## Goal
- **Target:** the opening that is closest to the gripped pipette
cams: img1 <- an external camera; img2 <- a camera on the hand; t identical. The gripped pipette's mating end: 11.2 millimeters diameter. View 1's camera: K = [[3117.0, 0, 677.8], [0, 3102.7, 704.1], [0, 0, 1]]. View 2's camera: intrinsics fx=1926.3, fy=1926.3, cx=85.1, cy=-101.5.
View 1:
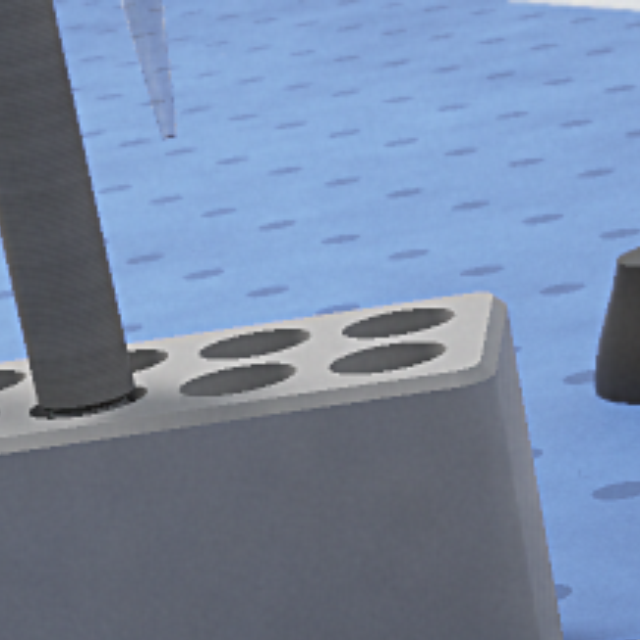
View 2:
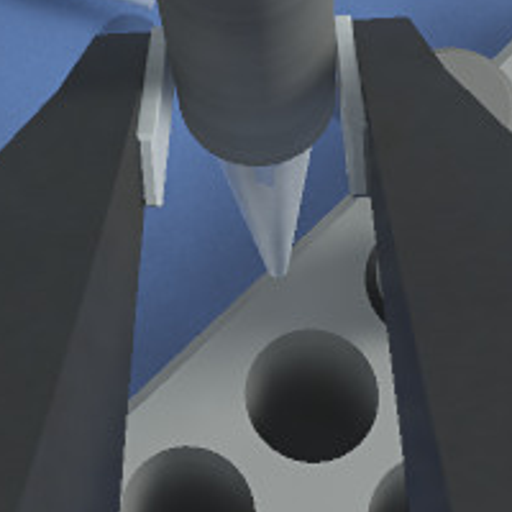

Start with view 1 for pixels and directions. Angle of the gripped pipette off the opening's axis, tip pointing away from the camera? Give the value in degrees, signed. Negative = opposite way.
0
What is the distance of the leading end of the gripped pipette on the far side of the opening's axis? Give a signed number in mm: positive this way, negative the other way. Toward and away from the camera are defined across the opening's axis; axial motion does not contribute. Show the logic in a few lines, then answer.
View 1: tip at (169, 137), opening at (237, 379)
View 2: tip at (277, 268), opening at (311, 394)
Let g be the gap along the axis, d the offset away from view 1's camera, and s the offset to the right in view 1
s ≈ -2.6 mm
In view 1 it looks 34.4 mm out along the axis: 0.98 g + 0.22 d = 34.4
In view 2 it looks -2.7 mm across the axis (right is positive): 0.76 d - 0.65 s = -2.7
Solving: g = 36.4 mm, d = -5.8 mm
=> -5.8
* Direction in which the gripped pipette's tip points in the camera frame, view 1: [0.15, 0.93, 0.34]
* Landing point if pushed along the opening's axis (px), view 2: (287, 352)
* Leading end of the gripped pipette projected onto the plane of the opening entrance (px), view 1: (221, 391)
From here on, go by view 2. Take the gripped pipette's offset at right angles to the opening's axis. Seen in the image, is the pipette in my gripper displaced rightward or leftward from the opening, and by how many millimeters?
Leftward, 2.8 mm
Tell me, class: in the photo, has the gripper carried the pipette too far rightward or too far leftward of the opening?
It has carried it too far leftward.
